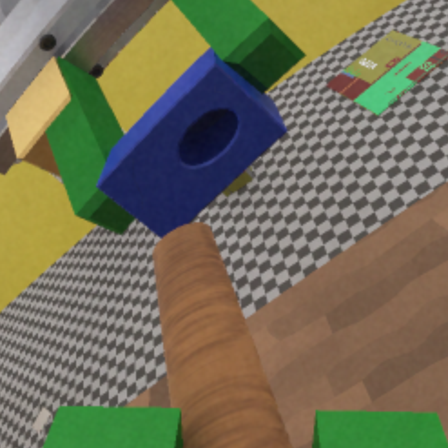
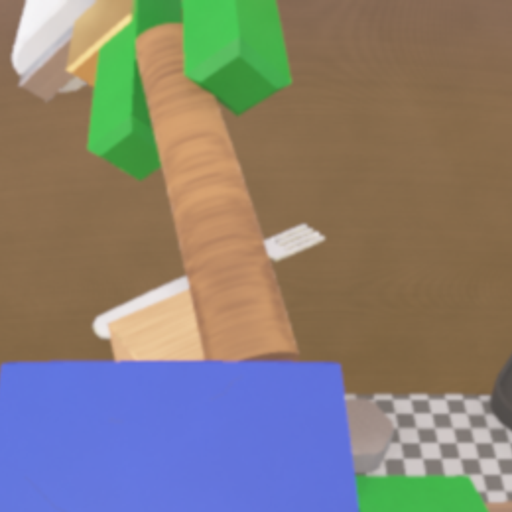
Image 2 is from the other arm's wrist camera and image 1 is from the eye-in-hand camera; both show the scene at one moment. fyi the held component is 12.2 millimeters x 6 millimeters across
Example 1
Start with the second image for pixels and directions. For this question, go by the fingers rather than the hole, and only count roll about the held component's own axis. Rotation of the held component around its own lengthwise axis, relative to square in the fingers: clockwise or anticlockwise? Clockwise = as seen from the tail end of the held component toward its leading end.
Anticlockwise

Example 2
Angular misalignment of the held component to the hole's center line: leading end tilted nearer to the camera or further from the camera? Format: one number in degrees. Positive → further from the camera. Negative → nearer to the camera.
-0.3

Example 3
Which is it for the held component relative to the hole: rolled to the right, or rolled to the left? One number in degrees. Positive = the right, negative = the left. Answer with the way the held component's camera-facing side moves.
-18.0

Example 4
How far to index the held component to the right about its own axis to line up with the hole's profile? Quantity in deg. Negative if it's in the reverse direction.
18.0

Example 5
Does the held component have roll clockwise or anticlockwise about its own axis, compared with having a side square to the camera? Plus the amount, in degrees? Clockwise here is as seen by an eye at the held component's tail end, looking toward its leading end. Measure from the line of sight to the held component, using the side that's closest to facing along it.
Clockwise, 4.4 degrees

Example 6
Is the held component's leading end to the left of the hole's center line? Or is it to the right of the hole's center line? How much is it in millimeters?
Right, 15.6 mm

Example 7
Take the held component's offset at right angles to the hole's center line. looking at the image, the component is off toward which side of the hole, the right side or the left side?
the right side

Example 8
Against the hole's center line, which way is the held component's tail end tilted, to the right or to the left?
Left

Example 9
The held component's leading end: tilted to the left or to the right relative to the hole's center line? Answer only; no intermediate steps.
Right

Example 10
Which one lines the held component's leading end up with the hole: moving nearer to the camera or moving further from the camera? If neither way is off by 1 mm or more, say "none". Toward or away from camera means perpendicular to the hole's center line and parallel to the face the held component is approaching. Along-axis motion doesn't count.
Nearer

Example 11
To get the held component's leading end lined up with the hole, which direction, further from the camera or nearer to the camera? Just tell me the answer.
Nearer
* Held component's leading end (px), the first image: x=181, y=242
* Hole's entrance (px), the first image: x=208, y=138
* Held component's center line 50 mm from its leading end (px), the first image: x=217, y=390
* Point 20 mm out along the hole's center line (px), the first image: x=209, y=173
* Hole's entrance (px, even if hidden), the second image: x=122, y=406
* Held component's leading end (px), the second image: x=253, y=369
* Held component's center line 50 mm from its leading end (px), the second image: x=190, y=133
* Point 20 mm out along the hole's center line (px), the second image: x=128, y=268
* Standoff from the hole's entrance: 10.3 mm
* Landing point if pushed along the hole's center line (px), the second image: x=258, y=440
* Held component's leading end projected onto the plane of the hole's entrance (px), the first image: x=182, y=220

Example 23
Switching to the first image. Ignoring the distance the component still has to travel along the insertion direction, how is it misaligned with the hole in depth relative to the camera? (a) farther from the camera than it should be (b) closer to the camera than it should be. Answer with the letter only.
a

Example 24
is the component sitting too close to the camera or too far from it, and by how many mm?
too far from the camera, 17.4 mm
